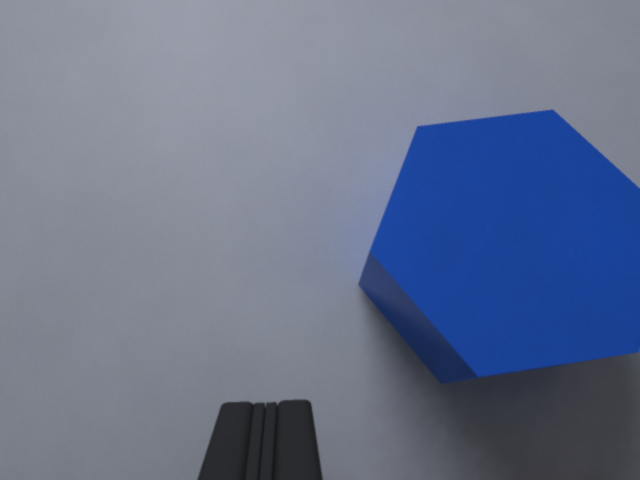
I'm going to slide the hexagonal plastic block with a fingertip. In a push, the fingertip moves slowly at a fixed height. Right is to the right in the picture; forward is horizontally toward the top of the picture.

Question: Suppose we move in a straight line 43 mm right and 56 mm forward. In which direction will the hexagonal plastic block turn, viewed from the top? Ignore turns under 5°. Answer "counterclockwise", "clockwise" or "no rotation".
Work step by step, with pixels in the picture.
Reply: The push goes from (269, 439) to (452, 192).
In the picture, it goes mostly up.
The center of mass is at (494, 251). Projected to the push's height, it's at (486, 258).
The push's line passes left of the center of mass.
Pushing up, left of the center of mass, turns it clockwise.
Answer: clockwise
